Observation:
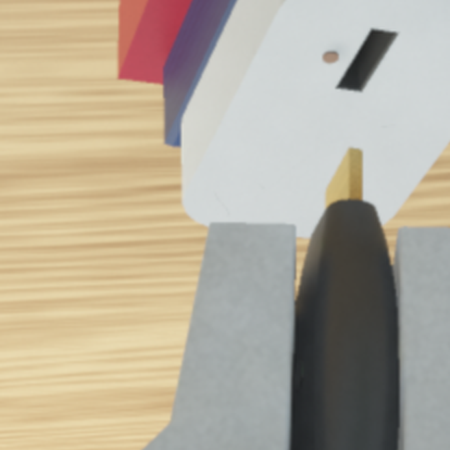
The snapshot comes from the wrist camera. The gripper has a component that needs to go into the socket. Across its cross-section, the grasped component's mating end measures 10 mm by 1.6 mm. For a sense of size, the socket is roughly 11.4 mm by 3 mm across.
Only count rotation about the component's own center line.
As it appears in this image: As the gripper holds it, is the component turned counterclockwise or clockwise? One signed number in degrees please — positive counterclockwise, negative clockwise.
-14
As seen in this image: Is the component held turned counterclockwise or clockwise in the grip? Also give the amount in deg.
clockwise, 14°
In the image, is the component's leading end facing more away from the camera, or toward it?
away
